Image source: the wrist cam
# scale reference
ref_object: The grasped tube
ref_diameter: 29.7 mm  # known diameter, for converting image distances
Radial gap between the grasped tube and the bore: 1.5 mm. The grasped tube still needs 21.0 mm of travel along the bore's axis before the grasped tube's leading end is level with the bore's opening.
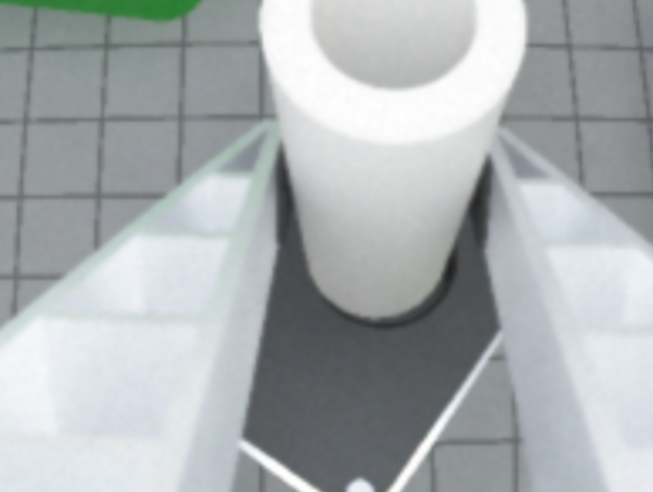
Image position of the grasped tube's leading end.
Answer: (376, 248)
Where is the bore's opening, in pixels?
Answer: (383, 254)
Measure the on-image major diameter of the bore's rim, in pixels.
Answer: 140 px
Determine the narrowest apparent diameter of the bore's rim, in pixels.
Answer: 135 px
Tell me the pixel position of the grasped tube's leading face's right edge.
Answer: (445, 247)
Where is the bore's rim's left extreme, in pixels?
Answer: (313, 255)
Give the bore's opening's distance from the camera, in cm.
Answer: 23.1 cm
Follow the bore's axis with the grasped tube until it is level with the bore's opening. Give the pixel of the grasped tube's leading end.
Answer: (374, 271)
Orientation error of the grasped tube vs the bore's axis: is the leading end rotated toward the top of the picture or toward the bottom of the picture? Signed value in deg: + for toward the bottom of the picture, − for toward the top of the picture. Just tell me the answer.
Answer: 0
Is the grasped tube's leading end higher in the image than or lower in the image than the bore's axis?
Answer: Lower
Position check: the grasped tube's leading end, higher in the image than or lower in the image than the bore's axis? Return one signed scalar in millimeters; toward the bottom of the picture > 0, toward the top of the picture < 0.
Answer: 3.9
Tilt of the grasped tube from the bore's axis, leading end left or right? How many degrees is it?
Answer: 0°
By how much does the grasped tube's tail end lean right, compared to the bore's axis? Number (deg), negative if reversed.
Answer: 0
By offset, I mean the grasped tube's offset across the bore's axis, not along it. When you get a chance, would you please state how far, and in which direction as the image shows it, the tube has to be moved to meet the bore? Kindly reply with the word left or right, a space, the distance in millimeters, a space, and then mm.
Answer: right 2.3 mm
